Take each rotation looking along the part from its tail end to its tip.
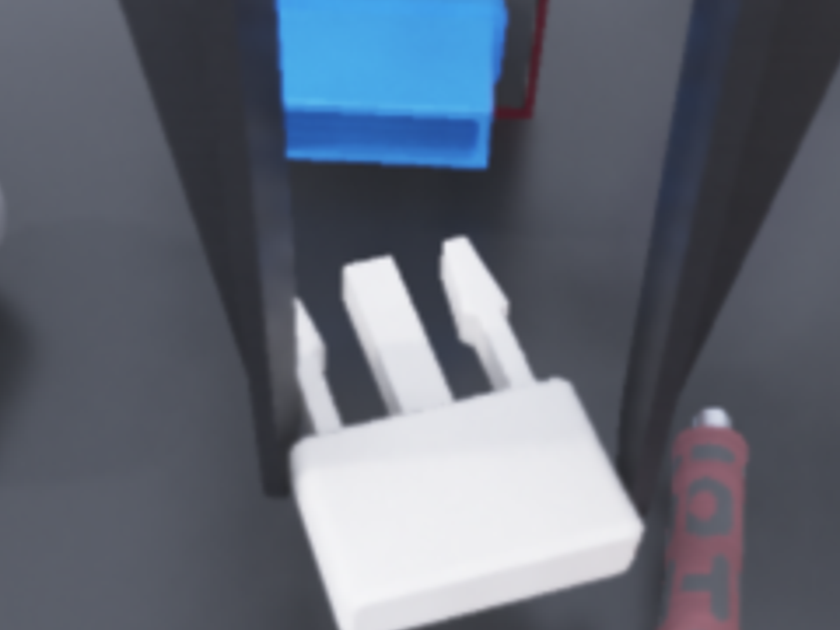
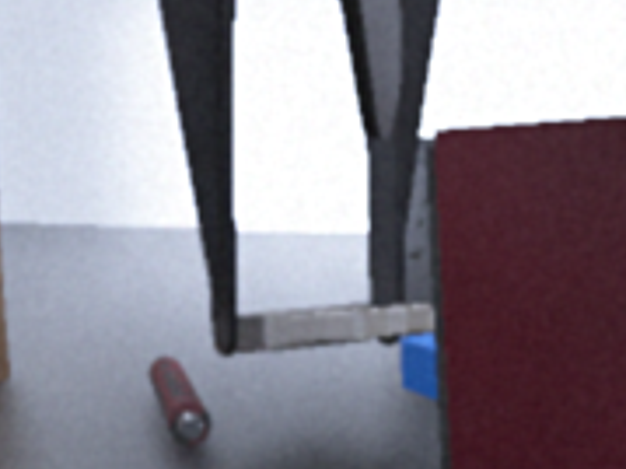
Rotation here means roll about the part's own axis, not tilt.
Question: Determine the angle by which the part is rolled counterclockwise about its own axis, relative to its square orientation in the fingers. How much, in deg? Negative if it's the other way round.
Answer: -2
